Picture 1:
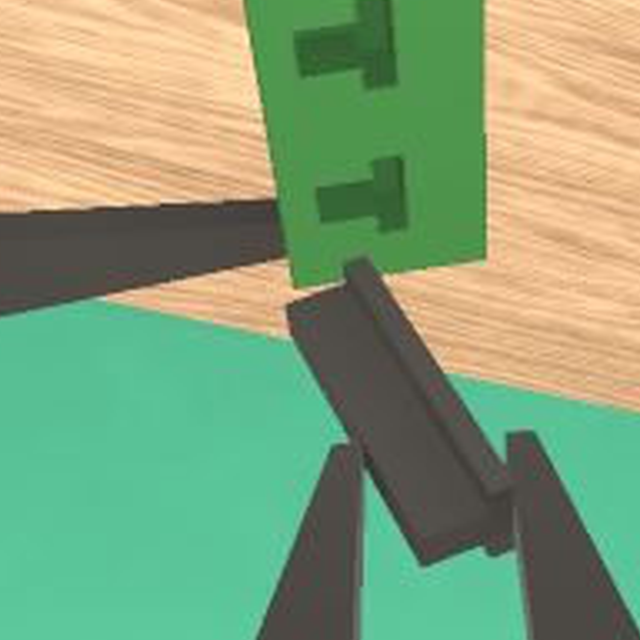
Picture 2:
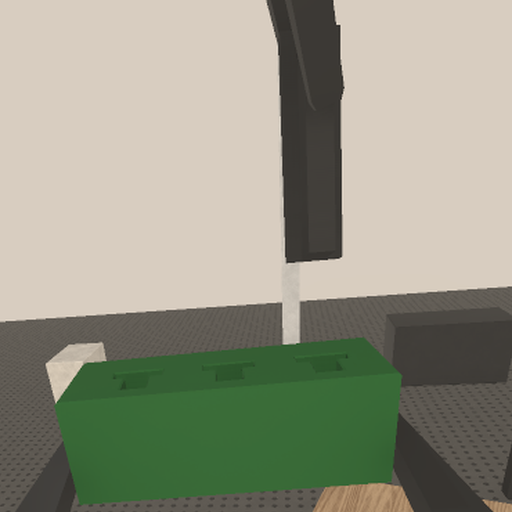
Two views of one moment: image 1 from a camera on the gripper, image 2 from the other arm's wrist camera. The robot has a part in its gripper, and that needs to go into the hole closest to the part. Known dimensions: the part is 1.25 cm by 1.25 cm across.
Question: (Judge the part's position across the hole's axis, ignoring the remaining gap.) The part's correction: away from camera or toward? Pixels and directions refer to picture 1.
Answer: Away from the camera.
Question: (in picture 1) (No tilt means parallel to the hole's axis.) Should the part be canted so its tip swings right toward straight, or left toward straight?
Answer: Right
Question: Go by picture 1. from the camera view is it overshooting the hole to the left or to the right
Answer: to the left
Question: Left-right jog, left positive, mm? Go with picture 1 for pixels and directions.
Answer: -7.3 mm
